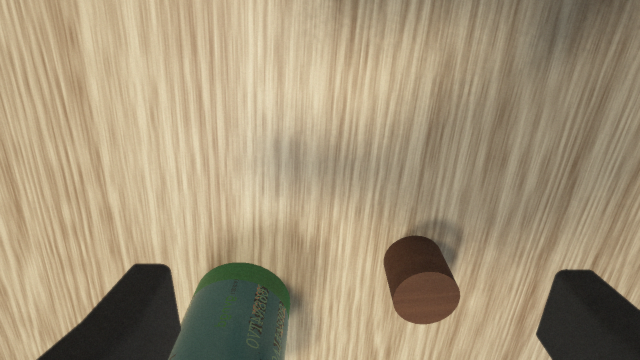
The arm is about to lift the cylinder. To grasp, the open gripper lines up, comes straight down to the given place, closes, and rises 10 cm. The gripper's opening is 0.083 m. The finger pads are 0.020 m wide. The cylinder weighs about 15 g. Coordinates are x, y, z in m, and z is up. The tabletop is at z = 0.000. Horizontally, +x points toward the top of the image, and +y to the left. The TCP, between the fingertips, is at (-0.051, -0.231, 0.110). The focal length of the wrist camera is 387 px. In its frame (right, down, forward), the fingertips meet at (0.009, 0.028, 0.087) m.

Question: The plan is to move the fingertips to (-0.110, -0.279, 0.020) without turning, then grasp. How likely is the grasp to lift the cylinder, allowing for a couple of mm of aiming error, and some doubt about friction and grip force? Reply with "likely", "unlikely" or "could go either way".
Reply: likely

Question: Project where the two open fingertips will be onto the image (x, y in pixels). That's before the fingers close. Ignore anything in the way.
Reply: (353, 269) and (519, 271)

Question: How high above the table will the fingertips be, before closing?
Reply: 0.020 m

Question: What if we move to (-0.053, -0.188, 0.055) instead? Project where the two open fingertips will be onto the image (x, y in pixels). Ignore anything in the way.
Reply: (111, 198) and (344, 201)

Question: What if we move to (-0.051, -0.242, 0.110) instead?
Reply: (226, 300) and (595, 305)

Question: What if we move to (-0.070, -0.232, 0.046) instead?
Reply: (242, 226) and (452, 229)

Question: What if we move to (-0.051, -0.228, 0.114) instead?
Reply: (156, 314) and (541, 319)

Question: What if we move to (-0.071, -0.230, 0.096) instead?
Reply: (203, 322) and (501, 326)
